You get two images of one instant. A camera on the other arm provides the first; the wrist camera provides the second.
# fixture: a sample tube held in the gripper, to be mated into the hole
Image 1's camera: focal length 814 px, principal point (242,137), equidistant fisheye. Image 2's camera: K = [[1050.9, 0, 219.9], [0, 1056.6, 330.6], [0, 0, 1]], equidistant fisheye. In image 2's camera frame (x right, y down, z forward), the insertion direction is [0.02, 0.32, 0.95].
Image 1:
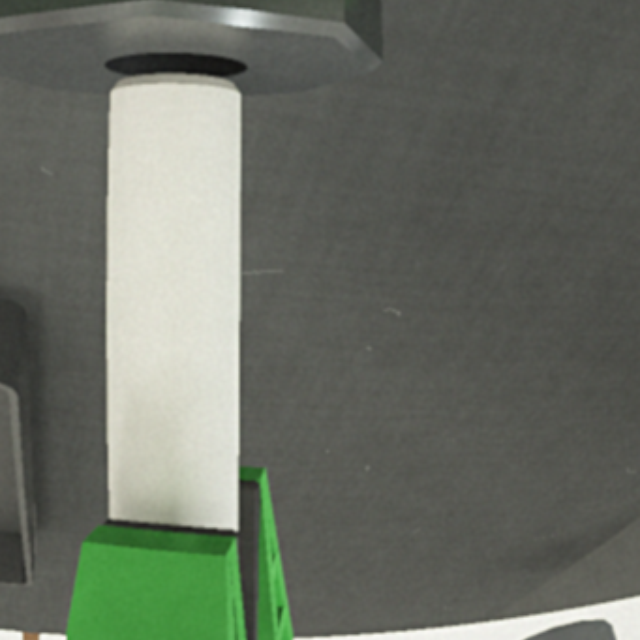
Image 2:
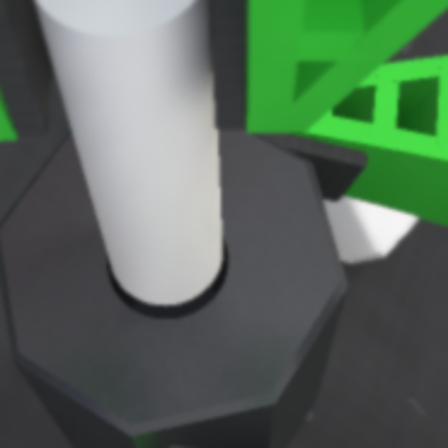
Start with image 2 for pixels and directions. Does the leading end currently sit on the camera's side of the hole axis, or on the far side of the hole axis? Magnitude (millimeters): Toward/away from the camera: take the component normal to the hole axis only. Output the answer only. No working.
0 mm

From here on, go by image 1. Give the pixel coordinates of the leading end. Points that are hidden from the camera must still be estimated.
(175,84)

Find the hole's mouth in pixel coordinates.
(176,67)

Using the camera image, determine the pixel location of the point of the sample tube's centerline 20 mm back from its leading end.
(173,291)

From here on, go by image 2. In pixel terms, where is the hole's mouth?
(167,261)

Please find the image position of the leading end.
(166,255)

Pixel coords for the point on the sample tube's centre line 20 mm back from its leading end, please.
(153,174)

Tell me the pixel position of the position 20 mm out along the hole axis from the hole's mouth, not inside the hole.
(154,183)

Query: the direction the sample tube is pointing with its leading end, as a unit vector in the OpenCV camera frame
[0.02, 0.32, 0.95]

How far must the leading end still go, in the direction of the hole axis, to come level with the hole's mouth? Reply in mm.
2 mm

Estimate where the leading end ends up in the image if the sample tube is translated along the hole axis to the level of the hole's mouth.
(167,261)

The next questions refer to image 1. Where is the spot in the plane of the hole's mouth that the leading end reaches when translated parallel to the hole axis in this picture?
(176,67)
